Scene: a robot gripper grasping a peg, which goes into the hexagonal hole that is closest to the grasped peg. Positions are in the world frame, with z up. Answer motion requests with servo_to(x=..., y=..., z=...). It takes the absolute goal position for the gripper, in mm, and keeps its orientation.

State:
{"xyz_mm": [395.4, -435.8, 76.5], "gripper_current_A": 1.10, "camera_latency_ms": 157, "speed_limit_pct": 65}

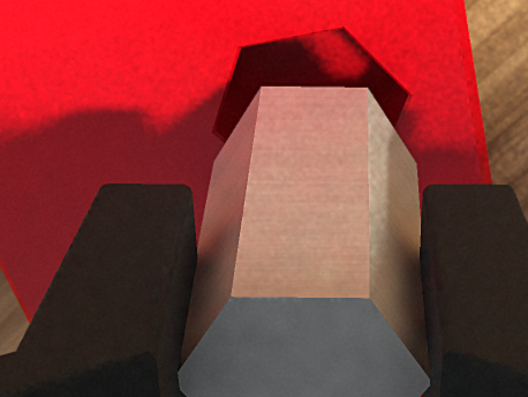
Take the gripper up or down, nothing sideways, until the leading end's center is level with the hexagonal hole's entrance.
servo_to(x=395.4, y=-435.8, z=69.8)
